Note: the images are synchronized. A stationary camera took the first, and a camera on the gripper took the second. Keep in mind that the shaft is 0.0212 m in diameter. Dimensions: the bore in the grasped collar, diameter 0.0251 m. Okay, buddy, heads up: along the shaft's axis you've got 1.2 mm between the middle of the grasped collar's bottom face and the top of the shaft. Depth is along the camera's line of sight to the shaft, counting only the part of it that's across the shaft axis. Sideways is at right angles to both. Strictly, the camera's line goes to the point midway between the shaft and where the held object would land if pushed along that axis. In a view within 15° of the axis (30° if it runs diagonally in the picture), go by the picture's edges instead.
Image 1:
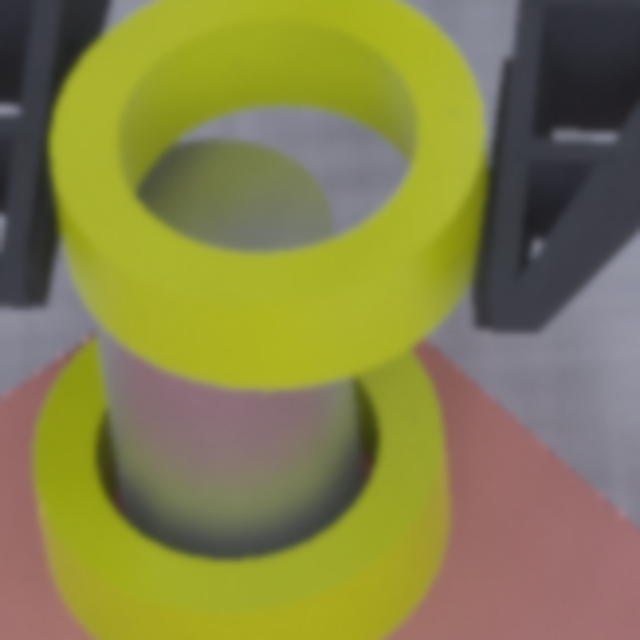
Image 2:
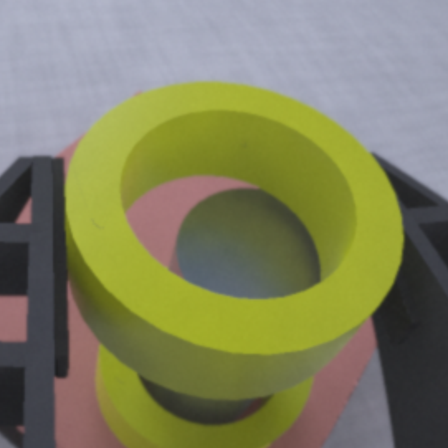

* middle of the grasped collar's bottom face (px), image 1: (276, 221)
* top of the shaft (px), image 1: (209, 235)
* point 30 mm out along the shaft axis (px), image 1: (177, 2)
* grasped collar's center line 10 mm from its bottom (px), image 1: (268, 145)
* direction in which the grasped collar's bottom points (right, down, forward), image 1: [0.05, 0.67, 0.74]
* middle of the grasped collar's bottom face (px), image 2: (220, 255)
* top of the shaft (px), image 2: (261, 253)
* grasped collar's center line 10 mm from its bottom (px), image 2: (239, 201)
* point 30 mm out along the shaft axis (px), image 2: (345, 49)
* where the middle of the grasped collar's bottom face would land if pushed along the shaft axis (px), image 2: (217, 261)
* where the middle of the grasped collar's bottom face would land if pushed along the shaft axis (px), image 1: (277, 231)
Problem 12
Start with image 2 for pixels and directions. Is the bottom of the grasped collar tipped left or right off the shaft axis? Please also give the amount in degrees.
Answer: 1 degree right
